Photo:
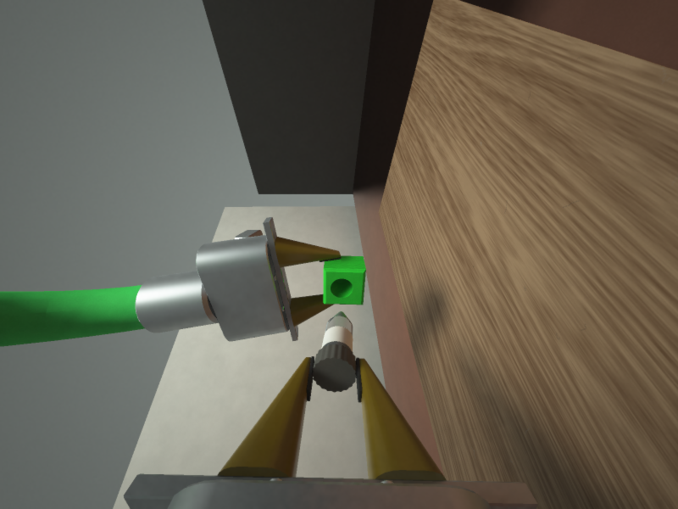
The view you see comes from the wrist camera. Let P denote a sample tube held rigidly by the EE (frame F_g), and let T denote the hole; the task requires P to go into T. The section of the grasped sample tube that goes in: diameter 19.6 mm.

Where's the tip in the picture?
(341, 314)
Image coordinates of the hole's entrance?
(341, 288)
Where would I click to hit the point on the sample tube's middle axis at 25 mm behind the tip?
(338, 334)
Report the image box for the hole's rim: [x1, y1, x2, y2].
[330, 278, 352, 297]
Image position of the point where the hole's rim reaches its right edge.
(352, 288)
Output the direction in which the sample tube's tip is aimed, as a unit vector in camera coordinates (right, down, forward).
[0.07, -0.31, 0.95]
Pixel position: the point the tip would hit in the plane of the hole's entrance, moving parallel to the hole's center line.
(341, 294)
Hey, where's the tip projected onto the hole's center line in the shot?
(341, 307)
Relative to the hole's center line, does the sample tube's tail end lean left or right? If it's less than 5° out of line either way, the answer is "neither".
neither
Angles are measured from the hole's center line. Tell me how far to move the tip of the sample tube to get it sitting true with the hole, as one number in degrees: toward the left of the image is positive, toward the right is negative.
4°
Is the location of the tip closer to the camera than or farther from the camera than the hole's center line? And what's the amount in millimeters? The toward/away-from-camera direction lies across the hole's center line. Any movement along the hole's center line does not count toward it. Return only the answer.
6.7 mm farther
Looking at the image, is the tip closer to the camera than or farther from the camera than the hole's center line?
farther
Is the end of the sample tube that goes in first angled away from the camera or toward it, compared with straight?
away
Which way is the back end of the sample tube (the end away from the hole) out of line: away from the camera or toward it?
Toward it
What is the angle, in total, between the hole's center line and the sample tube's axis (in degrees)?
7
